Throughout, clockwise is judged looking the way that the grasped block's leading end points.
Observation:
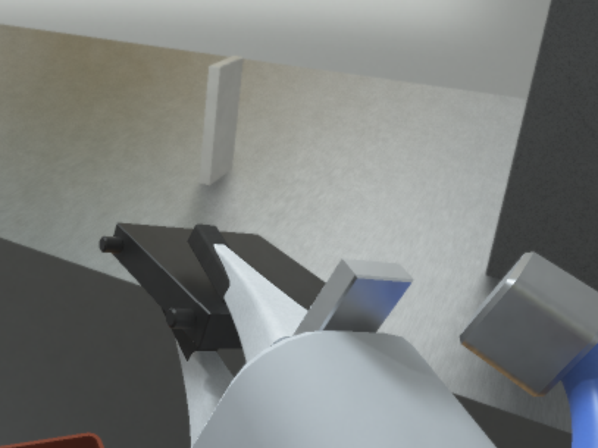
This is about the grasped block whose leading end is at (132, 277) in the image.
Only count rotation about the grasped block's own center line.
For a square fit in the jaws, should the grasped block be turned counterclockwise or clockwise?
Counterclockwise
